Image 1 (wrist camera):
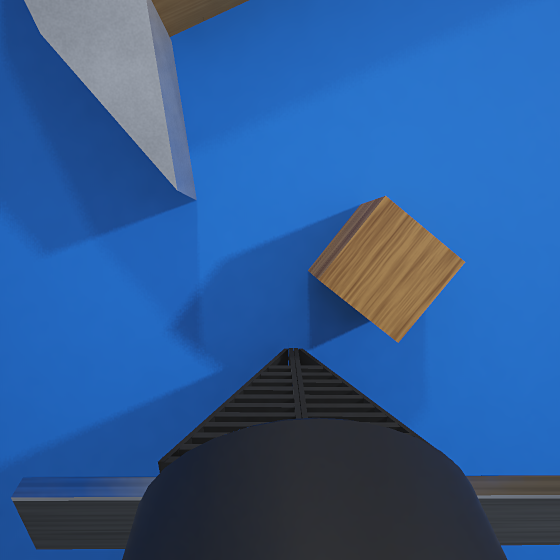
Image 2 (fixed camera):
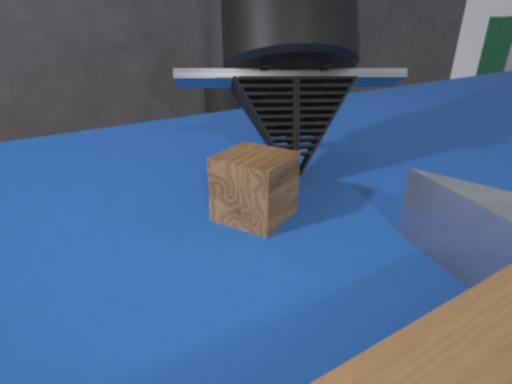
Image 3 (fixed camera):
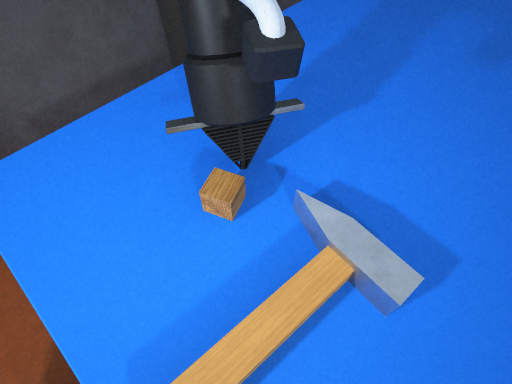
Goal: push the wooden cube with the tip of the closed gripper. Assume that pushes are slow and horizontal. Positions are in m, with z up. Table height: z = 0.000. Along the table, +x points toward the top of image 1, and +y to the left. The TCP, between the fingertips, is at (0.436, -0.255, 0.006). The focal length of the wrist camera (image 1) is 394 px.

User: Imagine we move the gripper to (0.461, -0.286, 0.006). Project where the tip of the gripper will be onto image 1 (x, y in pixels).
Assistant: (376, 293)

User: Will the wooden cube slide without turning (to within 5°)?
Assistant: No.
